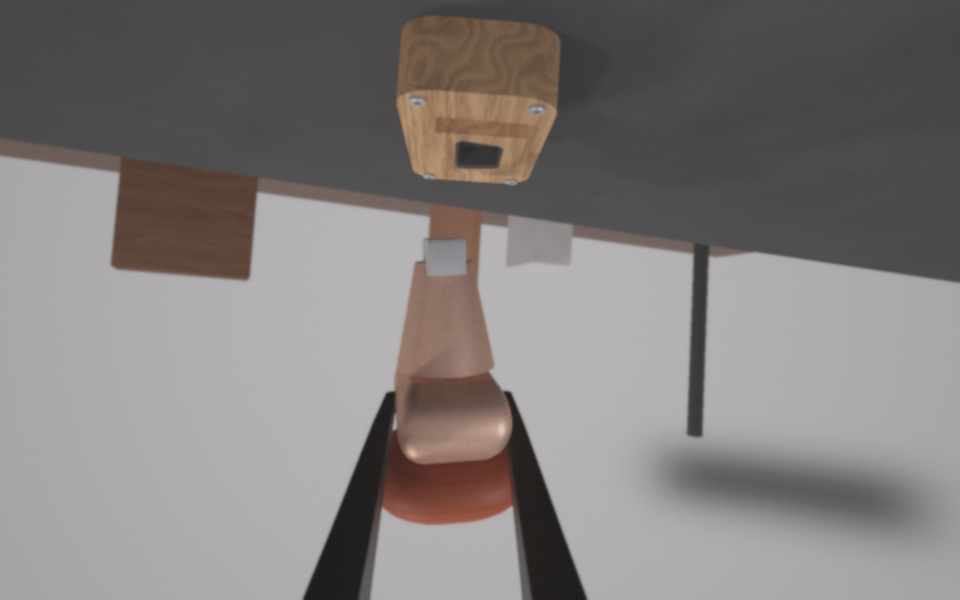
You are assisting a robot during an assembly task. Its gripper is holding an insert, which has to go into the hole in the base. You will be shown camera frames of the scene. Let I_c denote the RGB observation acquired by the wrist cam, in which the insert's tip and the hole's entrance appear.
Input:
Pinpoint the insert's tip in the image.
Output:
[443, 238]
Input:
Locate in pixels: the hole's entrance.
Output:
[478, 157]
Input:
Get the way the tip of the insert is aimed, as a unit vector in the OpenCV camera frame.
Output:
[-0.01, -0.99, -0.13]
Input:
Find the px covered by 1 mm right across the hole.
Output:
3.4
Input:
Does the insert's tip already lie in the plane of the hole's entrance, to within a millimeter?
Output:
No
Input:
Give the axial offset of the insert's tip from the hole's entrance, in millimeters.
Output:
24.3 mm
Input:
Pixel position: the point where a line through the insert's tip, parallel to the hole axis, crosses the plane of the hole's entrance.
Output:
[448, 157]
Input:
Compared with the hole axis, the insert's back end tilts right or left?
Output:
Right
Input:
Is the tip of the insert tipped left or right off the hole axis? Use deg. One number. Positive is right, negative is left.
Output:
-5
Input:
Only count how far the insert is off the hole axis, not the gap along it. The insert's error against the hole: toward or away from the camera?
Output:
Away
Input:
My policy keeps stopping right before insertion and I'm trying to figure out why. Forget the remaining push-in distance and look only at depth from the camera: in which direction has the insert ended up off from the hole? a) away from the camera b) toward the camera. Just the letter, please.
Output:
a
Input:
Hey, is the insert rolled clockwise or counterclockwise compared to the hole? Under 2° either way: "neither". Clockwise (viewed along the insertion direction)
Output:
Clockwise
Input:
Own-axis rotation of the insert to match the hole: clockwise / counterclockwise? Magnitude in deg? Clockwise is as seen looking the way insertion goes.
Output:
Counterclockwise, 7°
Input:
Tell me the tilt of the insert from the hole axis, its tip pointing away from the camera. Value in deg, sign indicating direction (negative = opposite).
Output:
-11
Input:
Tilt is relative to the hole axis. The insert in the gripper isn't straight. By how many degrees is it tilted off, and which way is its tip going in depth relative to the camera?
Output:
11°, tip toward the camera
